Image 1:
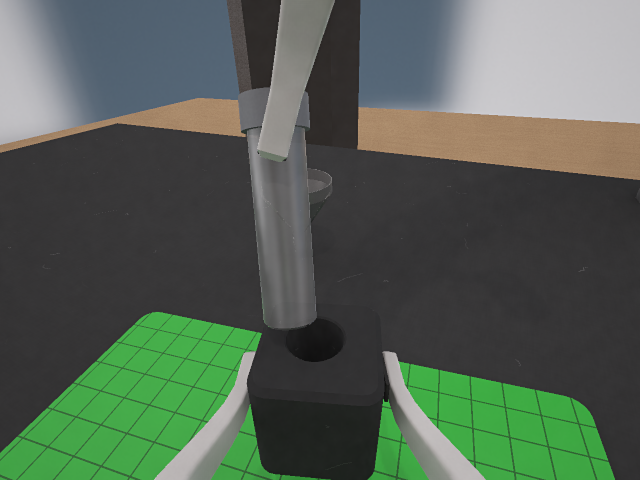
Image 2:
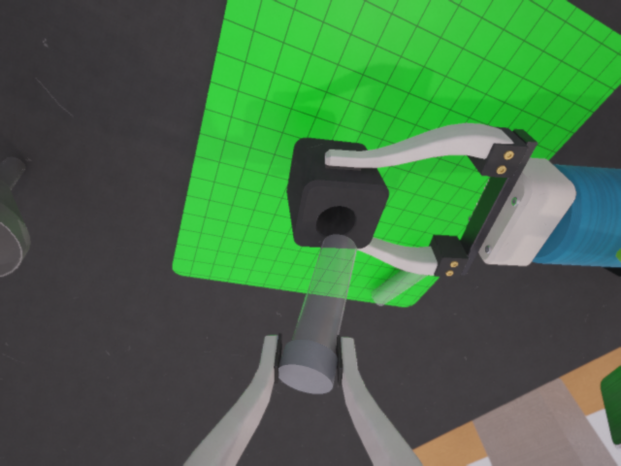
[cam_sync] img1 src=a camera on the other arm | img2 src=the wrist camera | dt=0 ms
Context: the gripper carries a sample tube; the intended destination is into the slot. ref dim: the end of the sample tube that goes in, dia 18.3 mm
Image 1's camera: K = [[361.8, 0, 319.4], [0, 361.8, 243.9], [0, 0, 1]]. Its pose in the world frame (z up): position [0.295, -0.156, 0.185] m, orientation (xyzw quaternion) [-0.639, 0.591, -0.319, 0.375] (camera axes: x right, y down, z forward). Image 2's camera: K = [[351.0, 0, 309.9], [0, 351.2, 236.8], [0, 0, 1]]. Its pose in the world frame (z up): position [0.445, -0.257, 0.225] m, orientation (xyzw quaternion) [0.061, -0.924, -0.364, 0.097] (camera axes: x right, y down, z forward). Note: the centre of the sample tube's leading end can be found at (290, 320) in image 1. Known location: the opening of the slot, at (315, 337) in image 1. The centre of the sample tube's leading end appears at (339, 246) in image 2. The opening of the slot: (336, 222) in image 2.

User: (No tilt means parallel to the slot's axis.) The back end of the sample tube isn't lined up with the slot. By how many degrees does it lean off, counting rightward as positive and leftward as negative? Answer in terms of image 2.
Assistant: -21°
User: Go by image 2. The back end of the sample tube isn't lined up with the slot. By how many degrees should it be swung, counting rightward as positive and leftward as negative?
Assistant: +21°
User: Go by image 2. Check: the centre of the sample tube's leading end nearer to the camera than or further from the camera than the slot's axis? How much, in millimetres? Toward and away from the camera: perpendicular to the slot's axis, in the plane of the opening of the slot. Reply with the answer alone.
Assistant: further, 8.2 mm
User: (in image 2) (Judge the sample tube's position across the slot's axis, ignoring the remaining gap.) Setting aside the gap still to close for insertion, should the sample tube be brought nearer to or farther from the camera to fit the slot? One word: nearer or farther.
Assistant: nearer
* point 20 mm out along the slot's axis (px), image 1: (313, 294)
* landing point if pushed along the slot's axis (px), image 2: (336, 234)
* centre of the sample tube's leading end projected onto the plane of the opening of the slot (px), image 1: (291, 339)
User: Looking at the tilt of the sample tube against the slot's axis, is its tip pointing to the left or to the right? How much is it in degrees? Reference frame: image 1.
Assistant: right, 1°
